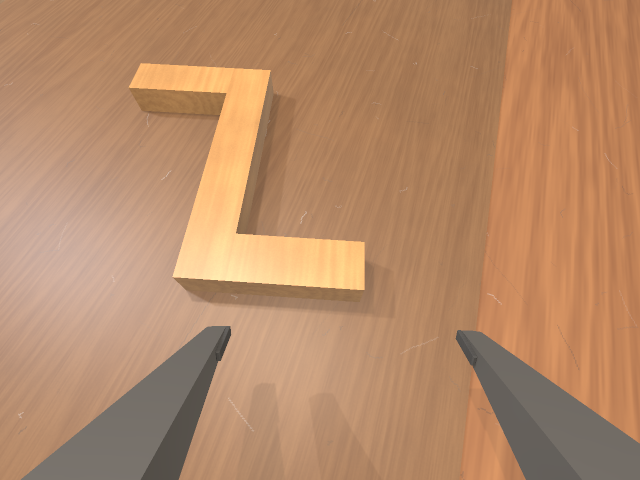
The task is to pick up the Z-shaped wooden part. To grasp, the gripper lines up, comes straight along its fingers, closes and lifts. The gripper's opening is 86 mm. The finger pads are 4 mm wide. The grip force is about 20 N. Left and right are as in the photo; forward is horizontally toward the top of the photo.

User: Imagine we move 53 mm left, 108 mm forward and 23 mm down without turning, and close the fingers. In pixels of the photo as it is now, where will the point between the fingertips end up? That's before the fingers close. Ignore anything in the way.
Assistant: [245, 156]

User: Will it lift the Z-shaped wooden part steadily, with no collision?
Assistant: Yes

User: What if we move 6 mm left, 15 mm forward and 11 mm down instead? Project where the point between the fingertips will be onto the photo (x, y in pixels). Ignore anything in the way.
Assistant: [326, 301]

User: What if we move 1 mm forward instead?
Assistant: [342, 328]

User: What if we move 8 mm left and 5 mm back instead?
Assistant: [322, 344]

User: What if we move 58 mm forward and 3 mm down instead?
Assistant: [339, 208]

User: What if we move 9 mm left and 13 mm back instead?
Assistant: [321, 367]

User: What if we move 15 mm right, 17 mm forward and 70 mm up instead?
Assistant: [432, 184]

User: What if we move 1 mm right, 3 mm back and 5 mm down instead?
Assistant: [345, 341]
